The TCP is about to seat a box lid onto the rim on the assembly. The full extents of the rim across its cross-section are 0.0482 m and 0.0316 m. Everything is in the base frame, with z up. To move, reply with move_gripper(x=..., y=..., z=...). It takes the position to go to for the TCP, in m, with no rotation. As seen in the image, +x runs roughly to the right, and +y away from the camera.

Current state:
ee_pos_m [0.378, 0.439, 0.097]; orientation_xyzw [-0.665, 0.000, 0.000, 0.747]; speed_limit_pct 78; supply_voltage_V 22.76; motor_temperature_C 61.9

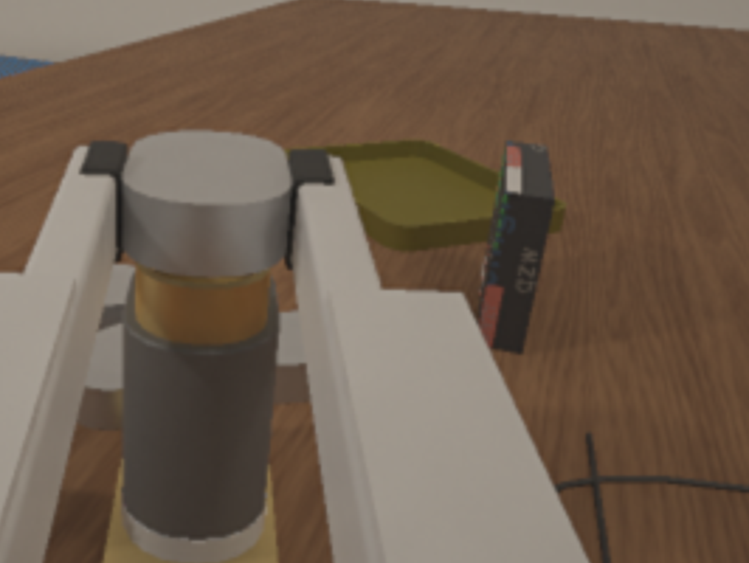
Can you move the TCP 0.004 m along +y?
move_gripper(x=0.378, y=0.443, z=0.097)
